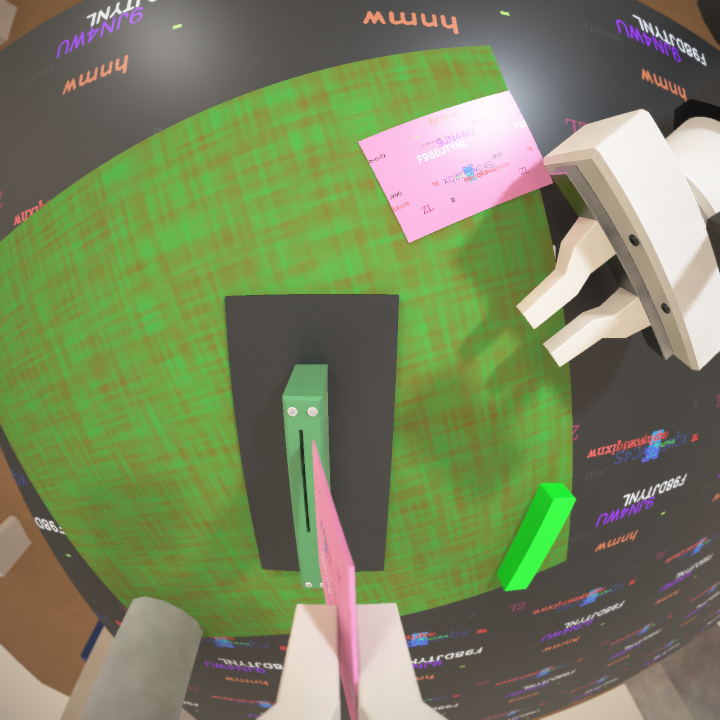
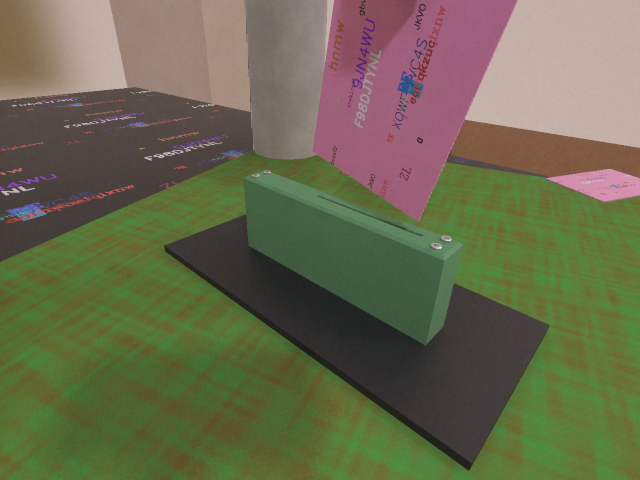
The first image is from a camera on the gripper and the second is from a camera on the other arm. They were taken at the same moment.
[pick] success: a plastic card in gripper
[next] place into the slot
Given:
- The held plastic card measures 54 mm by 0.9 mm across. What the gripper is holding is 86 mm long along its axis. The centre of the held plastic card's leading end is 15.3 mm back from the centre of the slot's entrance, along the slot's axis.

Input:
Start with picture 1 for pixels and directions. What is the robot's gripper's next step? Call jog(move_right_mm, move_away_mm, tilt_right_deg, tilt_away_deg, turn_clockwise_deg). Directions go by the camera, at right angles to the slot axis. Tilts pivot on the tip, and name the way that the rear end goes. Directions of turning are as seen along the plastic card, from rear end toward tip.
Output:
jog(-5.8, 2.3, -6, 17, 0)
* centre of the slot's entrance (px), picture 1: (304, 486)
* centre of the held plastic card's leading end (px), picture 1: (316, 507)
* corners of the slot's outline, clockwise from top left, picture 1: (299, 432), (302, 432), (309, 531), (306, 531)
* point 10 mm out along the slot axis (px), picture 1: (302, 501)
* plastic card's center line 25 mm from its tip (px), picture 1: (322, 537)
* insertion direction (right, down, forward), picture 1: [-0.04, -0.29, 0.96]
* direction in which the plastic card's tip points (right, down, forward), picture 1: [-0.19, -0.01, 0.98]
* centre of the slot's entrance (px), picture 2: (364, 213)
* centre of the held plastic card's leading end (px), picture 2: (361, 183)
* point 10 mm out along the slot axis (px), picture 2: (366, 191)
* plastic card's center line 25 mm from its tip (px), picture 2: (377, 127)
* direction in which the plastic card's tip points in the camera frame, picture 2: [-0.14, 0.68, 0.72]
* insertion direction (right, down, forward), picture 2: [-0.03, 0.87, 0.49]
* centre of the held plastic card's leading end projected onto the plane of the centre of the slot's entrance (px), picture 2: (358, 218)
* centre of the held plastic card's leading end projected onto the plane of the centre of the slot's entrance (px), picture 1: (318, 484)
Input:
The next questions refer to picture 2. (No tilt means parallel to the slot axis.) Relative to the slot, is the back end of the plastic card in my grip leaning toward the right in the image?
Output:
Yes
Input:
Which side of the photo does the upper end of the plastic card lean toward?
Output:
The right.
